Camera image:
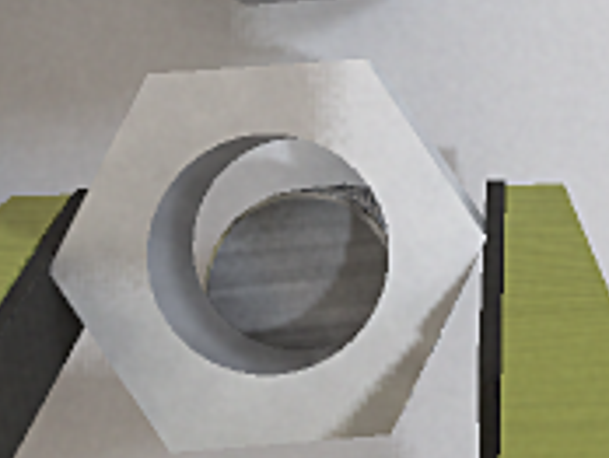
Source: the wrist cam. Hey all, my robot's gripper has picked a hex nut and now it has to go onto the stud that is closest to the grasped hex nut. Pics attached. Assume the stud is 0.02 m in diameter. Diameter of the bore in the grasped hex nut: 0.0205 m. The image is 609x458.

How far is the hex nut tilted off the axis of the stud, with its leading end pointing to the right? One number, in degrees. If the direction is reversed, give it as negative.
0
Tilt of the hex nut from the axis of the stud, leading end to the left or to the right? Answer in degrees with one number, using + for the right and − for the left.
0
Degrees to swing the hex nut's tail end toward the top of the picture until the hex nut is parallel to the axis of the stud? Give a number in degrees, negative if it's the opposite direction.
0
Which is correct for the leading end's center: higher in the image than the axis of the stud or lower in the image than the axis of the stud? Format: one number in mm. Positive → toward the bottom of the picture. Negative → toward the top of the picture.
-4.6
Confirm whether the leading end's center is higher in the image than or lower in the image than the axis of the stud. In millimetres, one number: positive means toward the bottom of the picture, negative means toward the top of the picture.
-4.6
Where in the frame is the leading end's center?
[300, 243]
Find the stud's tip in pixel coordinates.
[302, 290]
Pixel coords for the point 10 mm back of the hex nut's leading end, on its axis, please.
[282, 249]
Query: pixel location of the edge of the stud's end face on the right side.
[395, 290]
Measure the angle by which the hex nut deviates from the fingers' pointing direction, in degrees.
24°
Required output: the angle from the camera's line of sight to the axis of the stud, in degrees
10°
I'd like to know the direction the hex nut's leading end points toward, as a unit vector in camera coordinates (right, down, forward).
[-0.04, 0.05, 1.00]
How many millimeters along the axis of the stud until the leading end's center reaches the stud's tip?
Unclear from nearly end-on: about 0 to 9 mm. A side view would settle it.
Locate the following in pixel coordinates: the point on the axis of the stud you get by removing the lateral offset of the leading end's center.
[299, 291]
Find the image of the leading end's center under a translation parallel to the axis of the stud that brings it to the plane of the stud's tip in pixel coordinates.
[302, 242]
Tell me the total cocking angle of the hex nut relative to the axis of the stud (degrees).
0°
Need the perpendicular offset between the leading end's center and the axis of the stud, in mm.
4.6 mm
